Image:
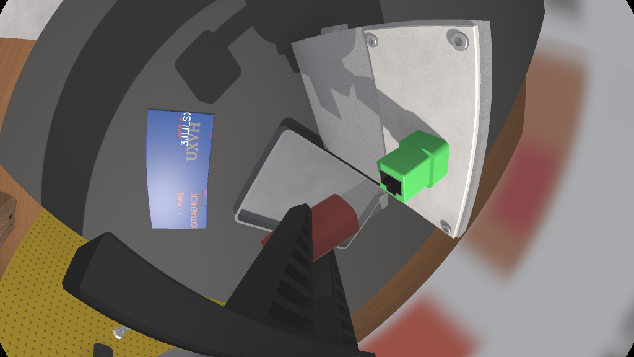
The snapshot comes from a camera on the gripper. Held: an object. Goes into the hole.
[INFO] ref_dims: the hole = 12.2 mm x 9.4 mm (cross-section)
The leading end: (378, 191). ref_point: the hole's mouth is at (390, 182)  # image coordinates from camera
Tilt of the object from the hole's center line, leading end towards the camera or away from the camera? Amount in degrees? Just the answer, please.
0 deg
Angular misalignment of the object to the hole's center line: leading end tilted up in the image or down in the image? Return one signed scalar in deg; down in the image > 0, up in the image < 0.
0
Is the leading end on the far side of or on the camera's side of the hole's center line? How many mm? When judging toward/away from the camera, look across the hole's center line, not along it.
0 mm
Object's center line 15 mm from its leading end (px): (347, 211)
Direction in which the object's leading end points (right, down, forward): [0.84, -0.48, 0.25]
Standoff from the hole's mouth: 7 mm
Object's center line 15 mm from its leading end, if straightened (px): (347, 212)
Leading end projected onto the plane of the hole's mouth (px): (390, 182)
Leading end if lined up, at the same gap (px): (378, 191)
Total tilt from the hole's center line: 0 deg
